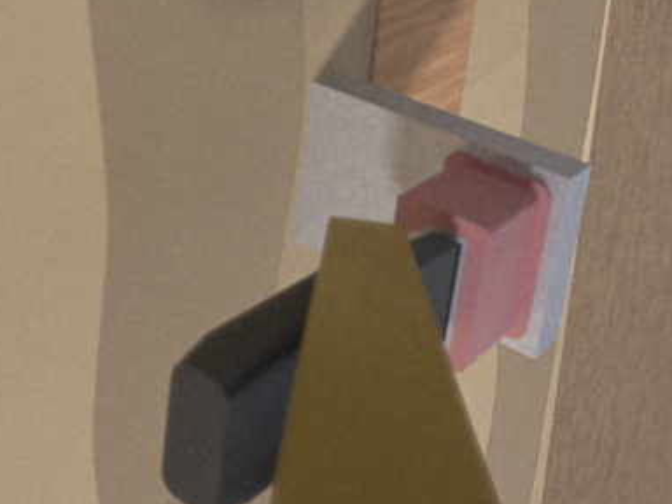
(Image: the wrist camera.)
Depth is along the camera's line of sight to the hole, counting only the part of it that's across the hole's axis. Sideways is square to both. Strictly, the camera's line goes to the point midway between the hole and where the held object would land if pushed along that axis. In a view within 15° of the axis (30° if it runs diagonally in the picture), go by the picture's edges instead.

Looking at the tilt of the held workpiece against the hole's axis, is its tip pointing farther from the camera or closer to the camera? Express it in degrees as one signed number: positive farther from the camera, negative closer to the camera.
0

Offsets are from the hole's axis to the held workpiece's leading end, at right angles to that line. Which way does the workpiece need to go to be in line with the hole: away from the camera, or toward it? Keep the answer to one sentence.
It needs to go away from the camera.

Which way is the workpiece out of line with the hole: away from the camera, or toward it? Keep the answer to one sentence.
It is out of line toward the camera.

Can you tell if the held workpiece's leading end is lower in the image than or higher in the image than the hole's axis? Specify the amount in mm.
higher, 0.3 mm

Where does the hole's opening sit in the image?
(430, 283)

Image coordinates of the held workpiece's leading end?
(429, 281)

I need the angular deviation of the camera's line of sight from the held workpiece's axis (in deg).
39°

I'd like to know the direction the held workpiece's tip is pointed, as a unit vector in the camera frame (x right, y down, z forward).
[0.59, -0.13, 0.80]

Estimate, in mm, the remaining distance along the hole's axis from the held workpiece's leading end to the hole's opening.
1.1 mm

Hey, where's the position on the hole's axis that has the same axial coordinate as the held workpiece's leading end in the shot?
(427, 285)

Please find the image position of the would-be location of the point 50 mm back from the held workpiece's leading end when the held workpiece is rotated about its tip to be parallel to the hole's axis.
(228, 422)

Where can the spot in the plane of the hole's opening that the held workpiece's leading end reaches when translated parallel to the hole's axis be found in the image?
(432, 279)
